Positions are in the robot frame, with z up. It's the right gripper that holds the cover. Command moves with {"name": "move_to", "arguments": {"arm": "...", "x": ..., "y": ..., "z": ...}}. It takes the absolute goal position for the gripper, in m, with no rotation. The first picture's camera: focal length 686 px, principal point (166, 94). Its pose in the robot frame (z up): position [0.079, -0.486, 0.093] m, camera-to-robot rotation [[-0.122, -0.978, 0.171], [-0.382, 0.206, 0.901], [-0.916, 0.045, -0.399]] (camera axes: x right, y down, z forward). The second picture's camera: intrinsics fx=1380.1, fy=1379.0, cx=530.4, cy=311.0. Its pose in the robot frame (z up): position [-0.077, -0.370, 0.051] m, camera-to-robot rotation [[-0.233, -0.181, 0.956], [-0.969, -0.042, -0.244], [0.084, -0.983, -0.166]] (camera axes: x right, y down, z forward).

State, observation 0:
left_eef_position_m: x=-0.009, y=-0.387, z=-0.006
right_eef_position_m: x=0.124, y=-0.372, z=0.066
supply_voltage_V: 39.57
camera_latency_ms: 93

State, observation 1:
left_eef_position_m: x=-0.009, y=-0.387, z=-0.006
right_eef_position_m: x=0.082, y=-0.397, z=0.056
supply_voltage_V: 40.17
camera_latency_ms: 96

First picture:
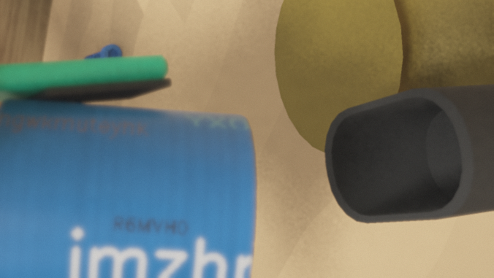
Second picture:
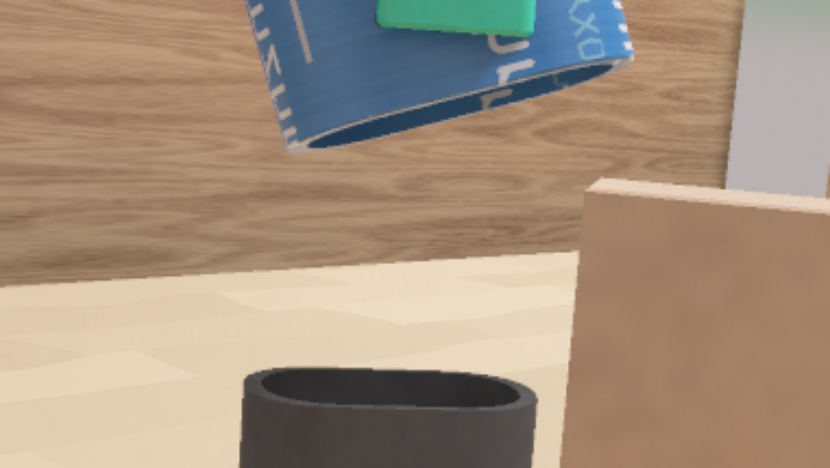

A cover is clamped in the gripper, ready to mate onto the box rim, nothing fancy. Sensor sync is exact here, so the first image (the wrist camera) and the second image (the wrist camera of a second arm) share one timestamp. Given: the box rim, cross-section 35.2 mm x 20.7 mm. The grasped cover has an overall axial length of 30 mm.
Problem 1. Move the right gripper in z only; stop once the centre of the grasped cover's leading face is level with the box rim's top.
{"name": "move_to", "arguments": {"arm": "right", "x": 0.082, "y": -0.397, "z": 0.022}}
